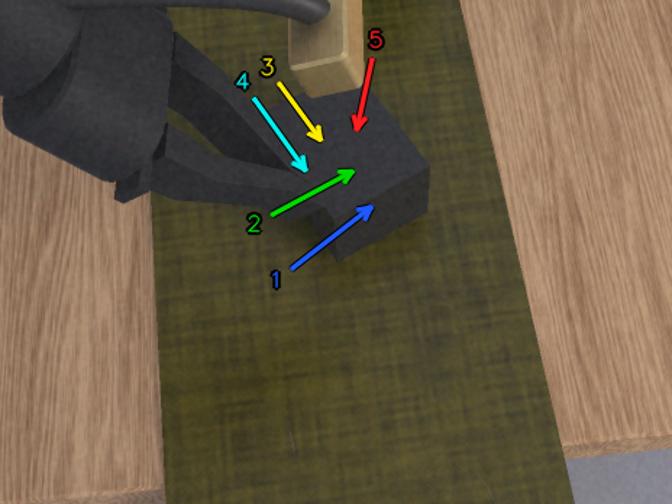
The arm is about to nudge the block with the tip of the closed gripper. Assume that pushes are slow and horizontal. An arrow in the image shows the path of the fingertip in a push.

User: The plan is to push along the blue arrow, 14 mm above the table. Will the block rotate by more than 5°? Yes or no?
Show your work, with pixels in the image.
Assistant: The push goes from [292, 268] to [370, 207].
In the image, it goes mostly right.
The center of mass is at [345, 164]. Projected to the push's height, it's at [345, 174].
The push's line passes below the center of mass.
Pushing right, below the center of mass, turns it counterclockwise.
Answer: Yes
